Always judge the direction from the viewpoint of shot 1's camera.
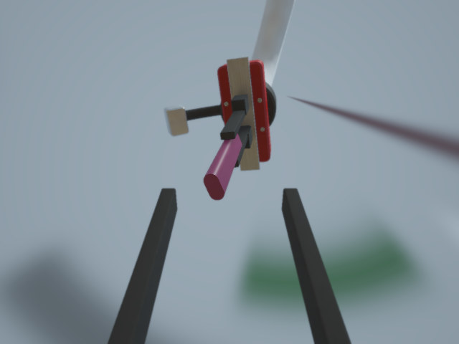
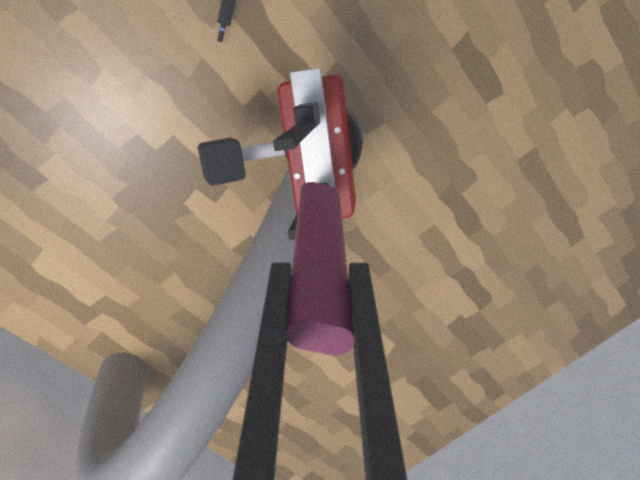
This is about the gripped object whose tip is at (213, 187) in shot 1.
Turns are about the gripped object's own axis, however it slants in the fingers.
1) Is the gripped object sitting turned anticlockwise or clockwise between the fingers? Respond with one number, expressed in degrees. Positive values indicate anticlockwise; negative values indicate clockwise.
+15

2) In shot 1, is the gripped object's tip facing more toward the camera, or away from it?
toward

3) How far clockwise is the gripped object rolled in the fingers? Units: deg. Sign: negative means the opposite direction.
-15
